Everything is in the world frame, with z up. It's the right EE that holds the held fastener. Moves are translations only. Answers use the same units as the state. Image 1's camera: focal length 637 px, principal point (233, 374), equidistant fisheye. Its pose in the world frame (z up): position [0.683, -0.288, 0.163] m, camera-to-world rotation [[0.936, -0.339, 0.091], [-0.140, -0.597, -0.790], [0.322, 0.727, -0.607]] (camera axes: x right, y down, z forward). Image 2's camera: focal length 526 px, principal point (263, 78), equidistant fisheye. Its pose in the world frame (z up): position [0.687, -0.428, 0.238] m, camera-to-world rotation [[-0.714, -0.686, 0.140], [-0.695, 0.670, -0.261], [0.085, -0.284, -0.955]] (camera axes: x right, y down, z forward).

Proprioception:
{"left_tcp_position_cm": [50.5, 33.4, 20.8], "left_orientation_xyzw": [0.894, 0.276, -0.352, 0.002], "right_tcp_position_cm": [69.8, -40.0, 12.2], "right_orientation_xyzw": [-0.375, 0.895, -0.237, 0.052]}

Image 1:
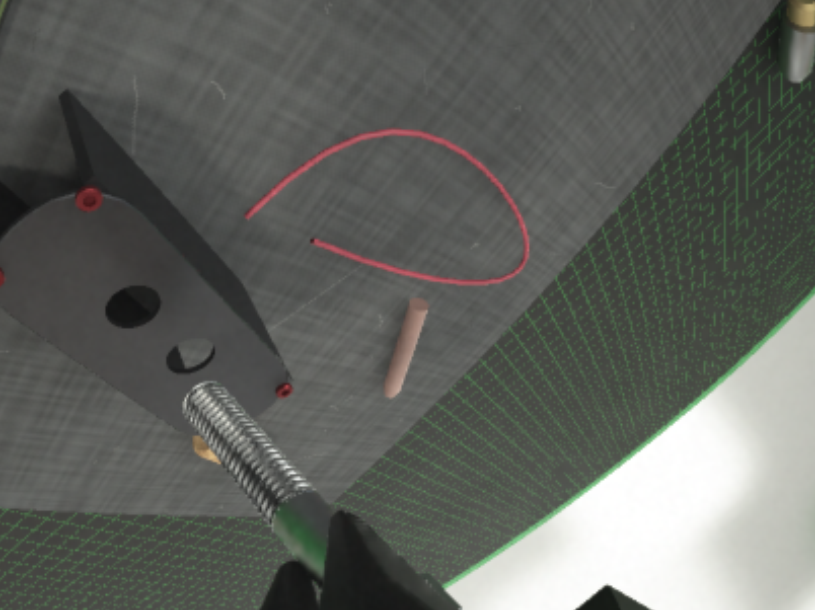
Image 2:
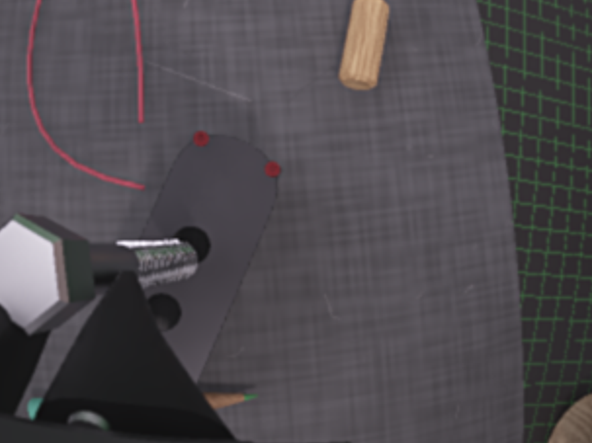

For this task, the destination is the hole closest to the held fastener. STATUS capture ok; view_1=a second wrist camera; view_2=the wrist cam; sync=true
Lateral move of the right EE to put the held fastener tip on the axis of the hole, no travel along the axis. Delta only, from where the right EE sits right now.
[0.1, -0.5, 0.0]

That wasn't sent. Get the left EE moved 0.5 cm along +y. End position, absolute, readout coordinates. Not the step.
[50.5, 33.9, 20.8]
